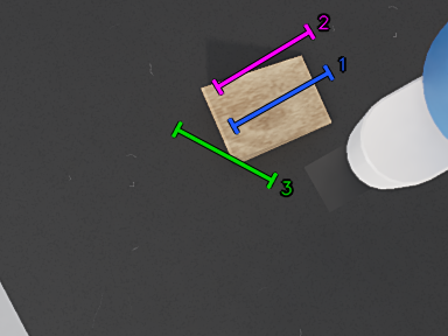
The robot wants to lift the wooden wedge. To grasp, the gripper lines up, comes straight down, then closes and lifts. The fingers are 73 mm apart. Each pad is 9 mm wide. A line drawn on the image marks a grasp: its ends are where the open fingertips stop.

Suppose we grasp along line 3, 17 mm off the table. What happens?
It slips out as the fingers close.
